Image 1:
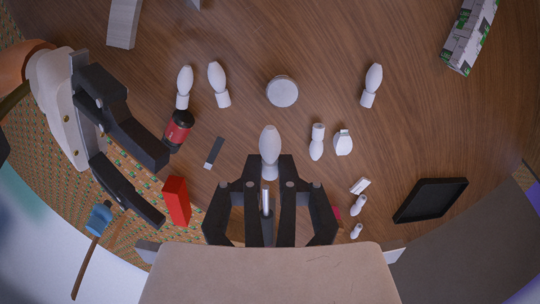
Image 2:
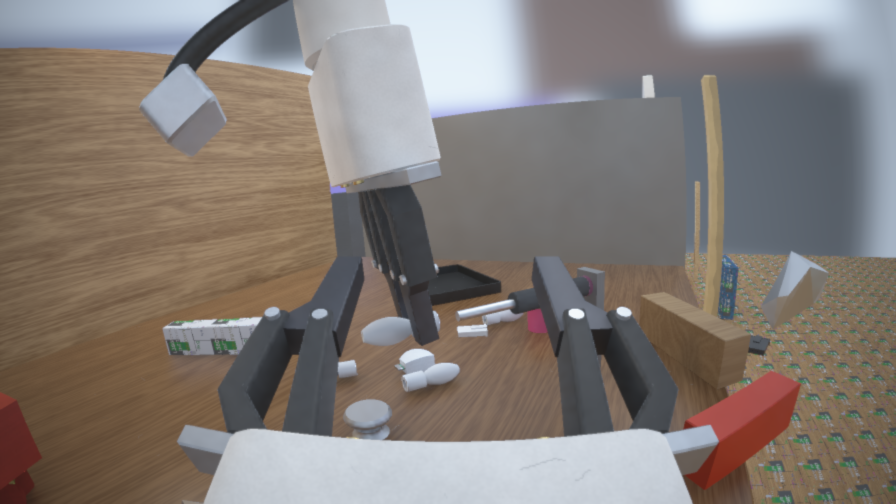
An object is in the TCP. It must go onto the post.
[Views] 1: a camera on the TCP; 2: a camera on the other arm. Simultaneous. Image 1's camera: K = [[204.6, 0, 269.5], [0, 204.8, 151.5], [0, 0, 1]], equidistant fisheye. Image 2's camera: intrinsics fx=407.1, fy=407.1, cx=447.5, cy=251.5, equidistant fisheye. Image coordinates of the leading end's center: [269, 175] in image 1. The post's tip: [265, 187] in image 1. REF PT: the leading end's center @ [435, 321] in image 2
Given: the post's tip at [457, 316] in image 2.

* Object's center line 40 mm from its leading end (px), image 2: [365, 335]
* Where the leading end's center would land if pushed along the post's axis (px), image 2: [455, 317]
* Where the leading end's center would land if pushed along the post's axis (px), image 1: [269, 185]
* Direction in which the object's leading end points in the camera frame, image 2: [0.91, -0.14, 0.40]
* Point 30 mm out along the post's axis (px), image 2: [406, 327]
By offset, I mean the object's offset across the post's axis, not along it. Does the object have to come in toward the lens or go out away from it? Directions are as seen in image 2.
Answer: in
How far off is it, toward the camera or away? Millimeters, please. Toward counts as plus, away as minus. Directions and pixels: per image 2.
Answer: -3.5 mm
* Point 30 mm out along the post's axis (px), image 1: [265, 157]
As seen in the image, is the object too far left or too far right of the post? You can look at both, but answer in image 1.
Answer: Too far right
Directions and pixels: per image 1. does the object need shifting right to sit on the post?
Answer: no
